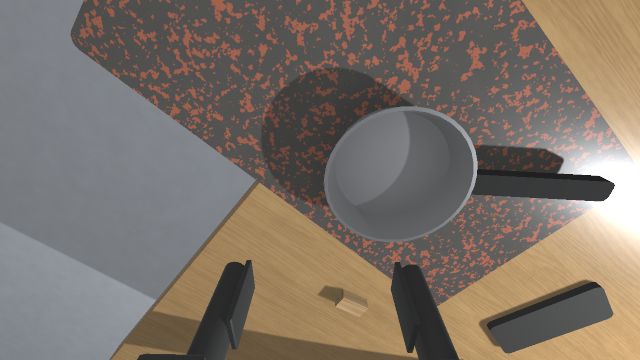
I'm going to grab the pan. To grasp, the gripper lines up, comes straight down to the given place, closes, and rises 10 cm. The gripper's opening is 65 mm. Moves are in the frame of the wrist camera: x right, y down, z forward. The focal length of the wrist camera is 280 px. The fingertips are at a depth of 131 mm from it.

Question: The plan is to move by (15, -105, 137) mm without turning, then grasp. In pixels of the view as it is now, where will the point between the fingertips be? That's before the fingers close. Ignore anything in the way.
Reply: (337, 116)

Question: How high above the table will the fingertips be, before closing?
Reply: 13 mm

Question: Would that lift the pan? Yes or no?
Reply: No

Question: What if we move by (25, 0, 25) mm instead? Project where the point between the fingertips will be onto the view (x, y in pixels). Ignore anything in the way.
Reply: (367, 259)

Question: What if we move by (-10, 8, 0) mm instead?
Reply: (300, 292)

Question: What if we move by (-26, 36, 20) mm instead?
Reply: (274, 328)

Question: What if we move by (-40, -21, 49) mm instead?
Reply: (260, 216)
